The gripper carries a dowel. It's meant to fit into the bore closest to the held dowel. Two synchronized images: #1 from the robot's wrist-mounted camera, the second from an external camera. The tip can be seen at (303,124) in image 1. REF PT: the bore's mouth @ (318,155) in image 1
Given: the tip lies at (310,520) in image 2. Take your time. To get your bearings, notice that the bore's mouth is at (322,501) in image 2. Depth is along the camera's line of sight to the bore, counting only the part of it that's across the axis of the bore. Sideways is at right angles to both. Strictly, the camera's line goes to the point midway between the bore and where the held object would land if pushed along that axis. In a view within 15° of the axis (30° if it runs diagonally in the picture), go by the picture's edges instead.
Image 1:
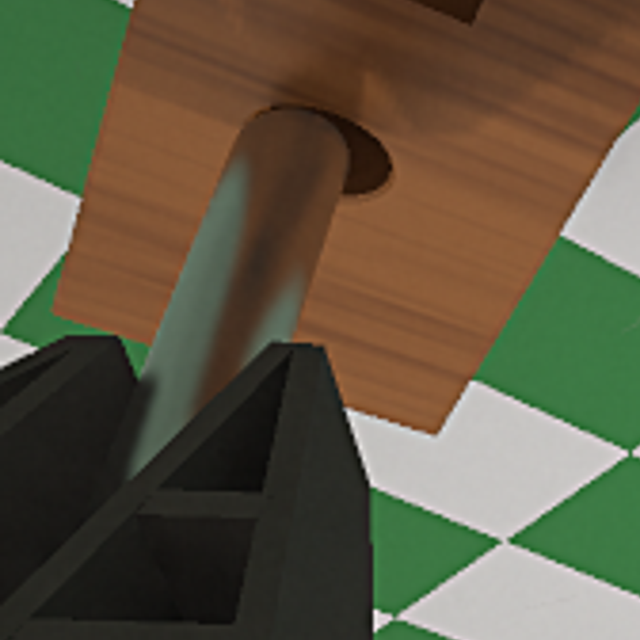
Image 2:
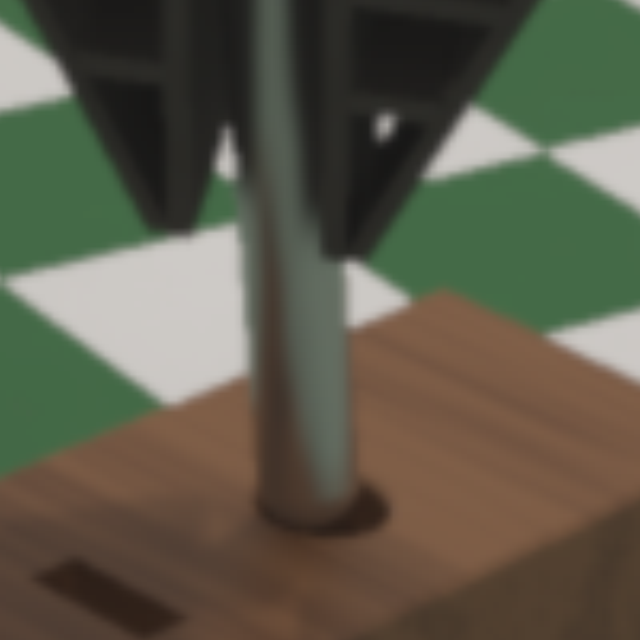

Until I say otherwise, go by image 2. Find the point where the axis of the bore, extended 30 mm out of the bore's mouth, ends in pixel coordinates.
(356,136)
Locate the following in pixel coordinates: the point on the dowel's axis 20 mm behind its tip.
(294,276)
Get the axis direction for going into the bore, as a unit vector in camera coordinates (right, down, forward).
[-0.06, 0.90, 0.44]
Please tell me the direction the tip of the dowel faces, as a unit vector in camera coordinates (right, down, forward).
[0.09, 0.90, 0.42]
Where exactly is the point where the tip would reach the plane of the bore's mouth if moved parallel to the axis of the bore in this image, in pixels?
(310,523)
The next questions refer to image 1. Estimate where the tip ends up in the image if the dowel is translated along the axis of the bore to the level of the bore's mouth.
(304,122)
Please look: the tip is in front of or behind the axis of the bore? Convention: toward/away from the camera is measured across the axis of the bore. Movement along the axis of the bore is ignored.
in front
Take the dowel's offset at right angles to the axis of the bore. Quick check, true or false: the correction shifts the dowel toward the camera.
False
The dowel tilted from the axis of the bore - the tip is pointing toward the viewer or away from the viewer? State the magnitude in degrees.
5° away
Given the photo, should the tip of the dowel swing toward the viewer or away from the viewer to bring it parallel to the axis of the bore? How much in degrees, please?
5° toward
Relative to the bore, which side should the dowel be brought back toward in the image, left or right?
Right
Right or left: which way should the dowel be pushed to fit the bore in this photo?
It should be pushed to the right.
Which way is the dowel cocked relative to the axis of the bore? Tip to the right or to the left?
left
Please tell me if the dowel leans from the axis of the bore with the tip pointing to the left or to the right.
left
